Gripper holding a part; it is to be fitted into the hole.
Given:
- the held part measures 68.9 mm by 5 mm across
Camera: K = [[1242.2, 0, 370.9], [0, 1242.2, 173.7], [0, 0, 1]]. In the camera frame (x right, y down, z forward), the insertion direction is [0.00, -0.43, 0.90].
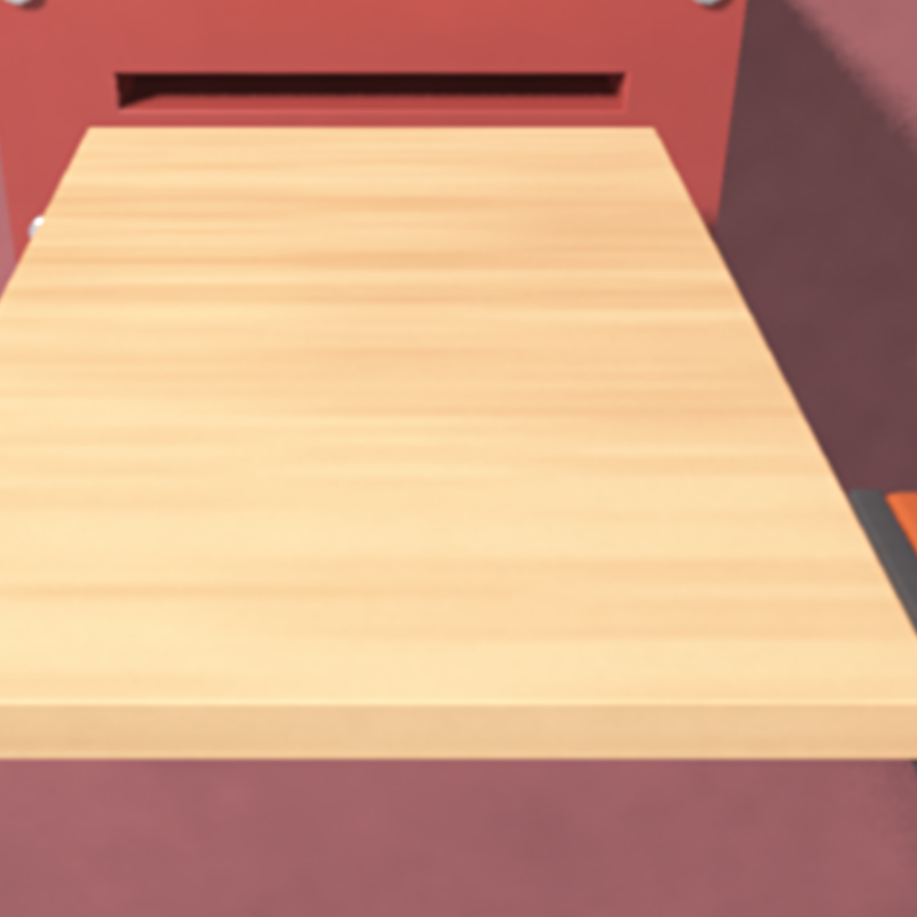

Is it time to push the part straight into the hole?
Yes. It's lined up and straight, so guide it straight in.
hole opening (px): (371, 92)
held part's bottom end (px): (371, 146)
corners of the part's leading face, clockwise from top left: (89, 127), (653, 127), (649, 164), (93, 164)
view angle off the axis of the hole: 22 degrees
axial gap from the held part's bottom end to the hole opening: 18.6 mm
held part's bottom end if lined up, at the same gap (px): (371, 147)
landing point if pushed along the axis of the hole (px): (371, 90)
